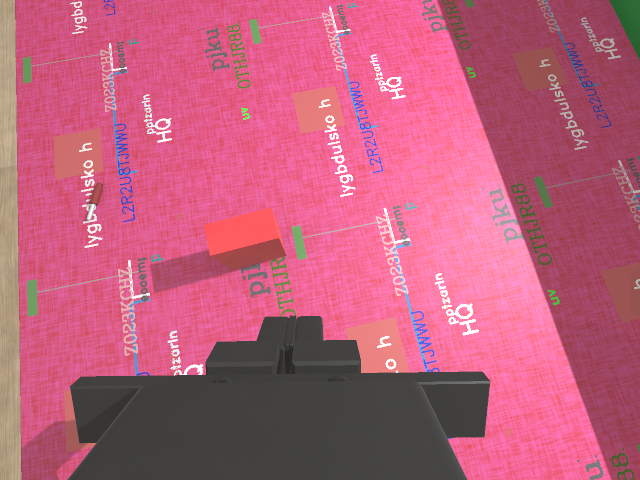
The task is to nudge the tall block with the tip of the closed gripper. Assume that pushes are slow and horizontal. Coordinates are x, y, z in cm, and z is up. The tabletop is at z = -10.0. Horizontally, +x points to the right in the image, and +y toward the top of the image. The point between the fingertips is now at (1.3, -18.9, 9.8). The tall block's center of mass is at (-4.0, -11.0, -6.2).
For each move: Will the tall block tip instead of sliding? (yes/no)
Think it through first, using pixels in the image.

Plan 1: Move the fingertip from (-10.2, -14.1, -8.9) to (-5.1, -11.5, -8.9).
Center of mass: (249, 241)
Path: (190, 278) to (243, 253)
The push is 1.1 cm up, and the edge of the base is 3.0 cm past the center of mass.
Tipping takes table friction over about 2.7, and most tables have less.
Answer: no
